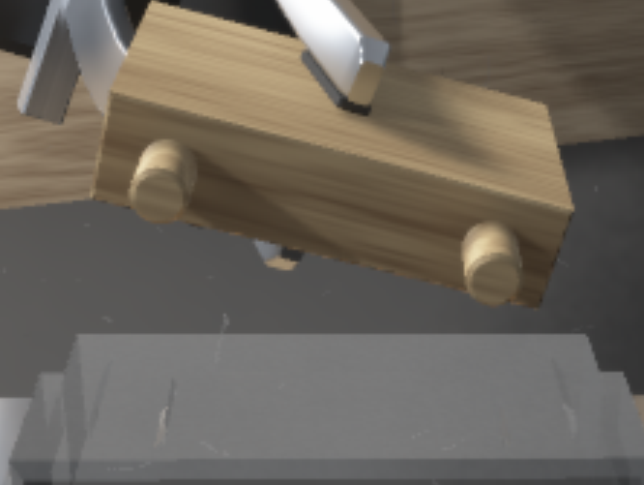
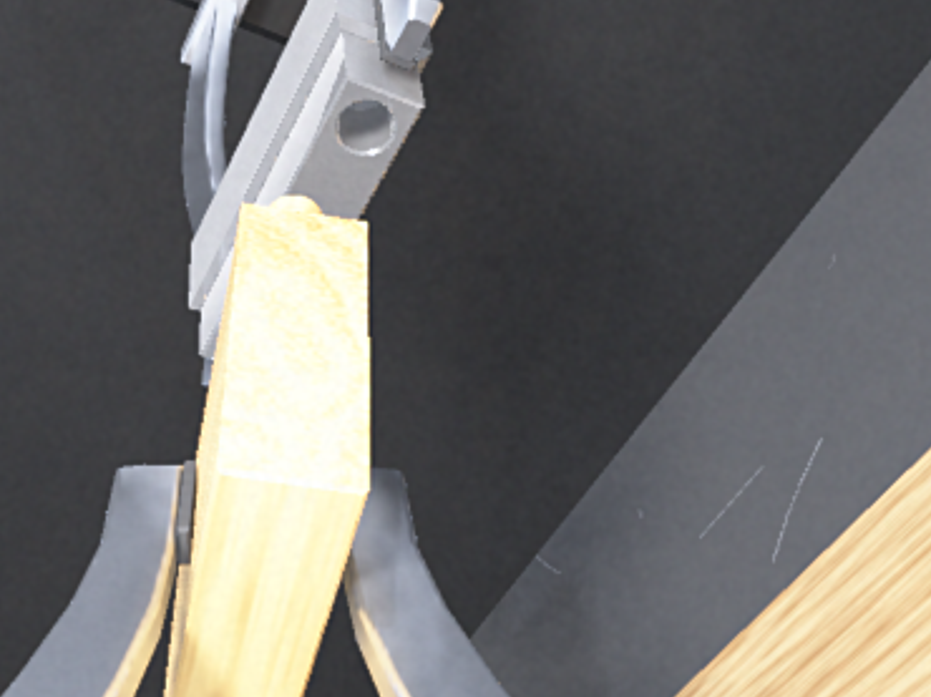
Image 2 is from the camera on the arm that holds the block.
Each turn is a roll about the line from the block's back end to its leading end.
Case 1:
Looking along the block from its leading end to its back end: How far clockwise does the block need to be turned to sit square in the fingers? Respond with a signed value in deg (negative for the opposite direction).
9
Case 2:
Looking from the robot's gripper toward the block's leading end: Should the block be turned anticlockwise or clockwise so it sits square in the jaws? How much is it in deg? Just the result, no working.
9 degrees anticlockwise
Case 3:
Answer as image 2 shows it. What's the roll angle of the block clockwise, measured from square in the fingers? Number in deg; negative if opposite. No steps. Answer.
9
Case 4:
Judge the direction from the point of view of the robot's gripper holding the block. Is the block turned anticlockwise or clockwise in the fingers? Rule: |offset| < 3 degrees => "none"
clockwise
